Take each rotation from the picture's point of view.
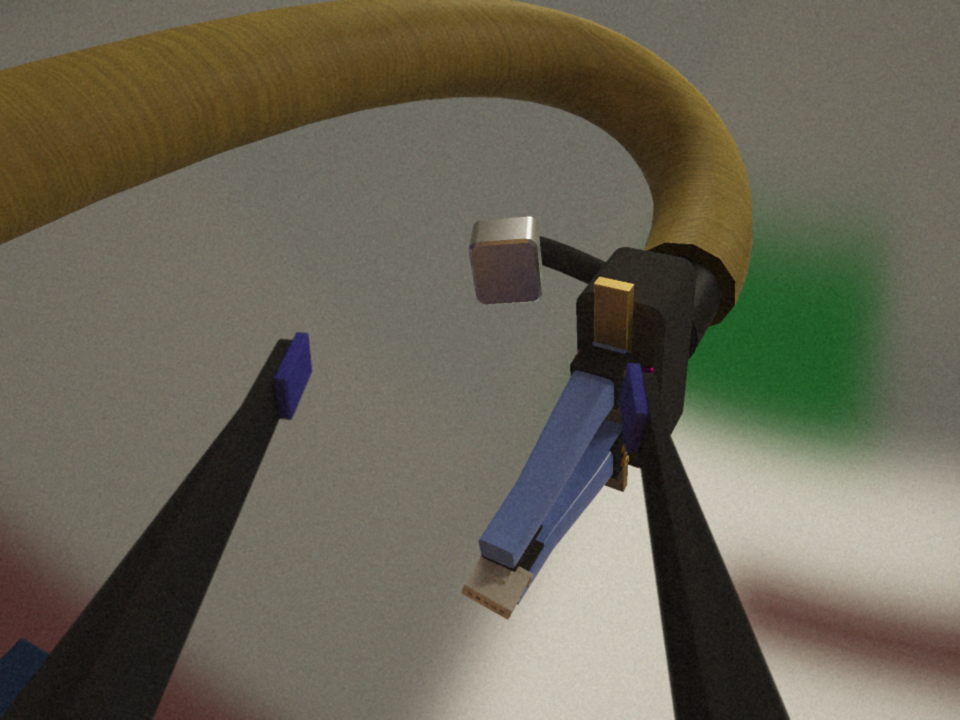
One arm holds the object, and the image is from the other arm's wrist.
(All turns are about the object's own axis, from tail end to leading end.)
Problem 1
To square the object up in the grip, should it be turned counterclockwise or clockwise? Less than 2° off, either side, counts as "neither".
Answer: counterclockwise
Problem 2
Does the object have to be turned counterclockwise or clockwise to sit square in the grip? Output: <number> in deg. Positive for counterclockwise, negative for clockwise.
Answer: 15.4
